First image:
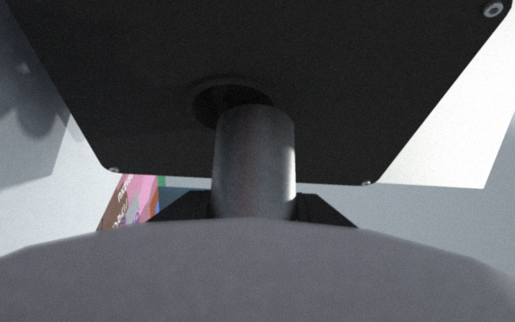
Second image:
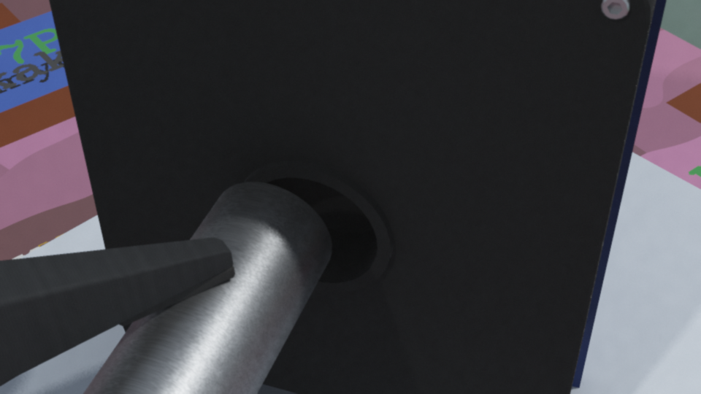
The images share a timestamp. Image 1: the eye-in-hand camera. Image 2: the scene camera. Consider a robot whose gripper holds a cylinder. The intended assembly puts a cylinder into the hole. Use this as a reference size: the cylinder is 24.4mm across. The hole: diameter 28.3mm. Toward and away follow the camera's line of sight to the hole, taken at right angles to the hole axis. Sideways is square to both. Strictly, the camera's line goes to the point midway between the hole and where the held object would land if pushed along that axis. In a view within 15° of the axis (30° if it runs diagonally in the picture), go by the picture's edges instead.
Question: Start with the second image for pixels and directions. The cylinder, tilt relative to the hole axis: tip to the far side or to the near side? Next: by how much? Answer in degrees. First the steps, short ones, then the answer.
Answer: If it were straight, the cylinder would be seen about 49° from end-on
It's seen about 50° from end-on
Its back end leans 50 - 49 = 1° to the far side, so its tip points to the near side
Answer: Near side, 1°

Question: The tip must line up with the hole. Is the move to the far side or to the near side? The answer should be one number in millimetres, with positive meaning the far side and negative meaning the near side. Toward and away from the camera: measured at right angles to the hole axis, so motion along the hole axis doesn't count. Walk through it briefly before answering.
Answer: The second image: tip at (273, 231), hole at (310, 232)
The first image: tip at (255, 128), hole at (233, 111)
Let g be the gap along the axis, d the offset away from the second image's camera, and s the offset to the right in the second image
s ≈ -6.6 mm
In the second image it looks 3.2 mm out along the axis: 0.74 g + 0.67 d + 0.01 s = 3.2
In the first image it looks 4.8 mm out along the axis: 0.81 g - 0.21 d + 0.55 s = 4.8
Solving: g = 9.1 mm, d = -5.1 mm
Answer: 5.1

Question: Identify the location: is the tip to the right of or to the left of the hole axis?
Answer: Left

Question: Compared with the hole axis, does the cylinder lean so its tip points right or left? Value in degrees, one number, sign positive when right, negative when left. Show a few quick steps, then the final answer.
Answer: Tip at (273, 231)
30 mm back along its center line: (203, 344)
If it were straight, that would be at (208, 345)
The difference has a component of 4.9 px left
At about 5.8 px/mm, that's 4.9 / 5.8 = 0.8 mm
Its back end leans asin(0.8 / 30) = 2° that way, so its tip points right
Answer: 2

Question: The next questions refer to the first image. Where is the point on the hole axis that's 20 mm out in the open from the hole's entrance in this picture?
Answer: (230, 163)

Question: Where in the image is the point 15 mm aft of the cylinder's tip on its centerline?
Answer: (253, 169)

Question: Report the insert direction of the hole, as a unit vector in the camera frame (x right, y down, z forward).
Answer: [0.02, -0.88, 0.48]

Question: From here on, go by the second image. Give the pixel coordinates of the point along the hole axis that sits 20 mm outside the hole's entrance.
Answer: (274, 301)

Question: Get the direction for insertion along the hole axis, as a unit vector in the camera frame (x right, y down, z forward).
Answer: [0.32, -0.63, 0.71]

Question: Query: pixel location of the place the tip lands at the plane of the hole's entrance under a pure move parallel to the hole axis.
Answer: (290, 201)

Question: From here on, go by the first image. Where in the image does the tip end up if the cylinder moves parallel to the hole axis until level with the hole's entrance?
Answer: (256, 105)

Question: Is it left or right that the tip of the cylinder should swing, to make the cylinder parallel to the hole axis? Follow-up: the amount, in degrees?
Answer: 0°

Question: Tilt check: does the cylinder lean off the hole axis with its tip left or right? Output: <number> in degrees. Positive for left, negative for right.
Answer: 0
